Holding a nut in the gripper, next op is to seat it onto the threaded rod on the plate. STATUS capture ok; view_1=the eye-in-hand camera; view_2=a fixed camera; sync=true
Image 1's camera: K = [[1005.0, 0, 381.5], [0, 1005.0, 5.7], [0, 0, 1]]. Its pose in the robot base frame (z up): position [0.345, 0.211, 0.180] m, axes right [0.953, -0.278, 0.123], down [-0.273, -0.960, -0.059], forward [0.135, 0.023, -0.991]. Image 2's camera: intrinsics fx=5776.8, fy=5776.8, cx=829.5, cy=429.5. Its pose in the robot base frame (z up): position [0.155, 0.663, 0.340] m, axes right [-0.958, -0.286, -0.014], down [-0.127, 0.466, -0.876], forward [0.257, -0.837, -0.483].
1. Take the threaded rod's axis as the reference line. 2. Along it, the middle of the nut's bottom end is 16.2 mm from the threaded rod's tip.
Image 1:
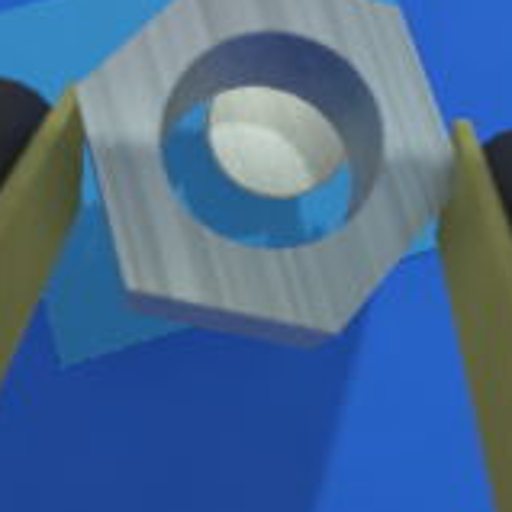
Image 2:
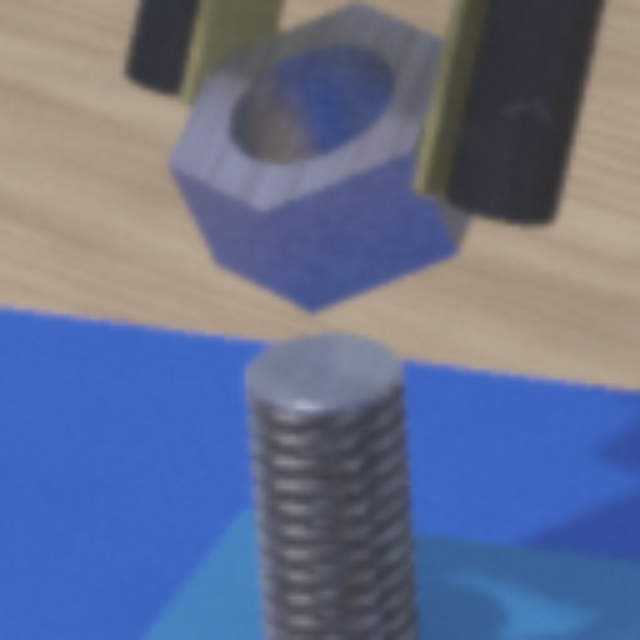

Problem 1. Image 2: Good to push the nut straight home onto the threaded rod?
Not yet. Swing the nut's rear end 16.9° to the right and 12.2° further from the camera, pivoting on its leading end. Shift the nut 4 mm to the left and 1 mm nearer to the camera. Then push it straight on.
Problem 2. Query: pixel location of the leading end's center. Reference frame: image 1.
[256, 179]
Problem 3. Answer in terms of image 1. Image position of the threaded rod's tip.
[281, 123]
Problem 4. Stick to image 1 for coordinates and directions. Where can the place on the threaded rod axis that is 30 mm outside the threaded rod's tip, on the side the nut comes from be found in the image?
[291, 146]
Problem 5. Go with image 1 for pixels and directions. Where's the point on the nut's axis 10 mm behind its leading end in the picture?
[269, 148]
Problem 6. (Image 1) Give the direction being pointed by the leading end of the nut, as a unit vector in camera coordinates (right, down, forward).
[-0.21, 0.39, 0.89]
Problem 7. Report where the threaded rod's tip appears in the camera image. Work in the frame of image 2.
[323, 368]
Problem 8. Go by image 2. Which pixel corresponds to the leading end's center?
[359, 209]
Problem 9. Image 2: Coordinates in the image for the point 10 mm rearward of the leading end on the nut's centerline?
[324, 132]
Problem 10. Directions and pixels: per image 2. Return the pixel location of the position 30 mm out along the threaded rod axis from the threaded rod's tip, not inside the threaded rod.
[306, 88]
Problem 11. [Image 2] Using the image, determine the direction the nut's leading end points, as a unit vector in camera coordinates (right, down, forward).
[0.28, 0.70, 0.65]
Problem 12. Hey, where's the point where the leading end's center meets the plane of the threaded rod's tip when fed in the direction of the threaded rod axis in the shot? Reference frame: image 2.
[368, 358]
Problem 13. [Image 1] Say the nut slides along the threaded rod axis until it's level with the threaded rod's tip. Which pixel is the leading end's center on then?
[256, 161]
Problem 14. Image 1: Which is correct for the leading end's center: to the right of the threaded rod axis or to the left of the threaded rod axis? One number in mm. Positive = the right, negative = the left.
-3
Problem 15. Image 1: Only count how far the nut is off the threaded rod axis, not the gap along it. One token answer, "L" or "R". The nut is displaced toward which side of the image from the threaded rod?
L
